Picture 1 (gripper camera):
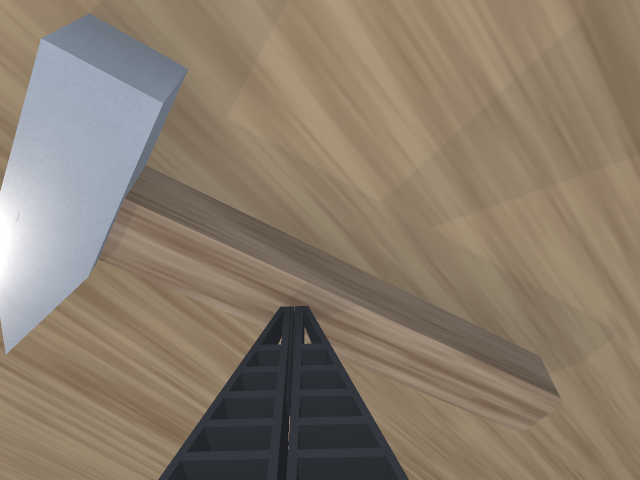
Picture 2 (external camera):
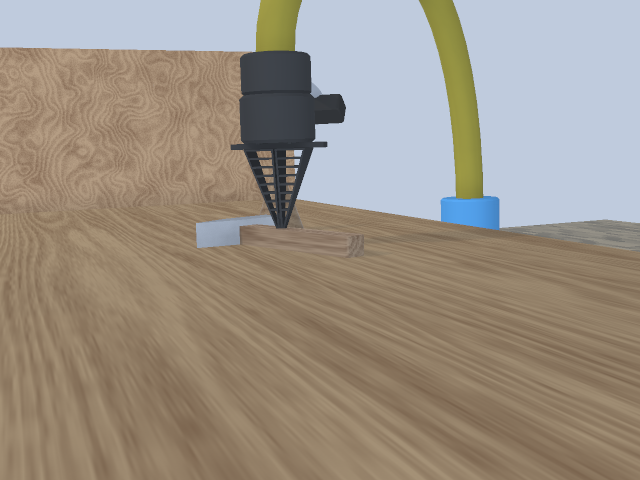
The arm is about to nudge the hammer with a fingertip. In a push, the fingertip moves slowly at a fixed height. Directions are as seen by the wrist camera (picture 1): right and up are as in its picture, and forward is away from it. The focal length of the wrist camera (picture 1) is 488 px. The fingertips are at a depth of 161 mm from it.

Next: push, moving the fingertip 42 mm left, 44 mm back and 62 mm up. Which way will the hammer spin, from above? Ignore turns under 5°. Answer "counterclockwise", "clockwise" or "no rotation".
counterclockwise
